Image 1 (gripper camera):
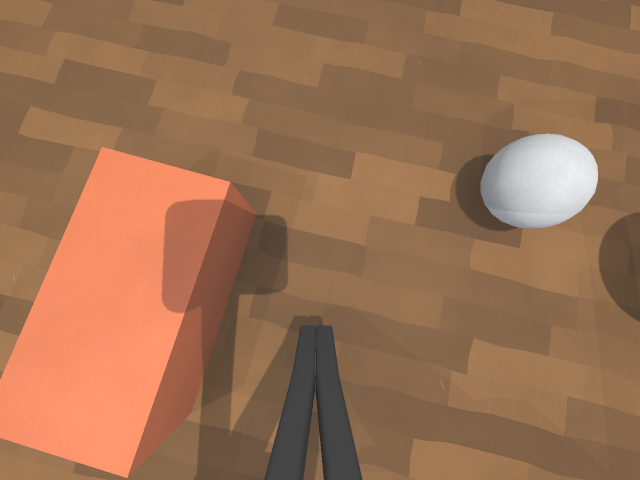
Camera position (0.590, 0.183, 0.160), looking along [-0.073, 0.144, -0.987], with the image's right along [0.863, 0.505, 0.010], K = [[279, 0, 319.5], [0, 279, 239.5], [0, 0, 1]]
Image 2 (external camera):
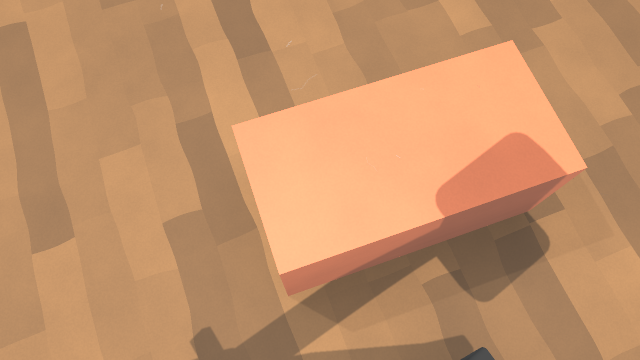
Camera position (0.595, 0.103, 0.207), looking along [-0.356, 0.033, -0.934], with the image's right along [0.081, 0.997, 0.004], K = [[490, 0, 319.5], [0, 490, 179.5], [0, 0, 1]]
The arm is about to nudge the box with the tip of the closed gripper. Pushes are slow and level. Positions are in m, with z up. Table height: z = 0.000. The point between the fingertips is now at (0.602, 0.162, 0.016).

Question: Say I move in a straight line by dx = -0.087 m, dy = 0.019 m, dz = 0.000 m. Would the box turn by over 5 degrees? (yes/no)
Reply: yes
